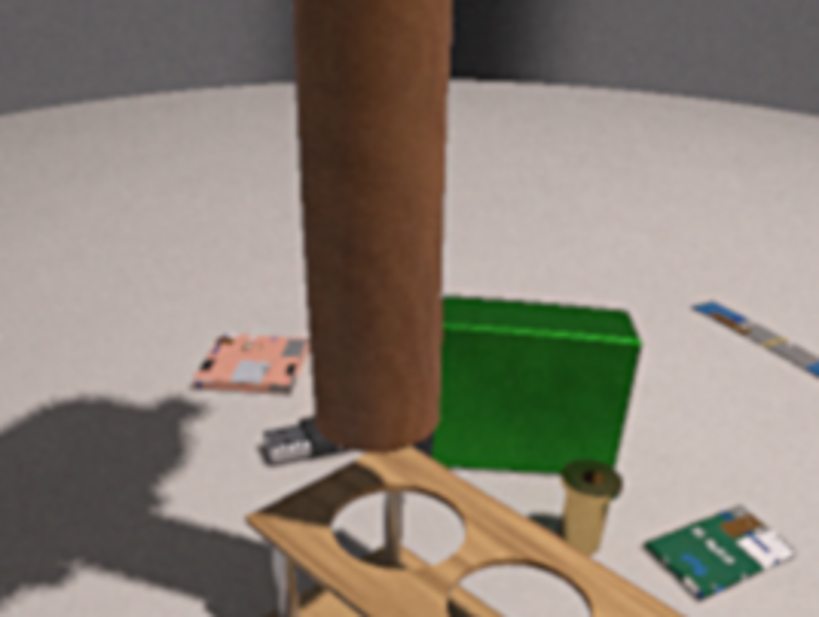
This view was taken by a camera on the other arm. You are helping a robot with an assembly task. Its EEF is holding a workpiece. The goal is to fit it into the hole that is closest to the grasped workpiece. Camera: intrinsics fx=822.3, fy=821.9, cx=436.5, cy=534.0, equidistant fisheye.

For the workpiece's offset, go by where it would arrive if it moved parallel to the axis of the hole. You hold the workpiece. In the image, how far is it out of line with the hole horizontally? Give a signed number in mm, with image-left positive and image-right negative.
+5.2 mm
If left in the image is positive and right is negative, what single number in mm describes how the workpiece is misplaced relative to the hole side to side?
+5.2 mm
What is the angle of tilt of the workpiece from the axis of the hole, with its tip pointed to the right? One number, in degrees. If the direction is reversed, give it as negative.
2
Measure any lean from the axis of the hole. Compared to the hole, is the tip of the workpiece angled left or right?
Right.
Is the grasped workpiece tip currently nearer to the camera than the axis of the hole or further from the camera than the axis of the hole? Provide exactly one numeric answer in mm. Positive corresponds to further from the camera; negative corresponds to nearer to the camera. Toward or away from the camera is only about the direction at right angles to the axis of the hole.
7.3
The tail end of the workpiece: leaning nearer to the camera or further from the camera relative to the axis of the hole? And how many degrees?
Nearer, 1°
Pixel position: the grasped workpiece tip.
[376, 423]
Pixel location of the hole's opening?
[398, 524]
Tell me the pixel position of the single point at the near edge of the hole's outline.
[398, 570]
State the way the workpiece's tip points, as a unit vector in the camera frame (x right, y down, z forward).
[-0.02, 0.75, 0.66]
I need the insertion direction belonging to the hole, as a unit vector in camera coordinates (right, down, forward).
[-0.06, 0.76, 0.64]
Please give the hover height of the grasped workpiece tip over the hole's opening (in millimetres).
20.7 mm
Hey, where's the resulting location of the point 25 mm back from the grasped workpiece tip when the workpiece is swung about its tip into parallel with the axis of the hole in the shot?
[379, 312]
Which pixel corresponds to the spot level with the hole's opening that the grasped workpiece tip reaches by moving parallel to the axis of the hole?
[375, 502]
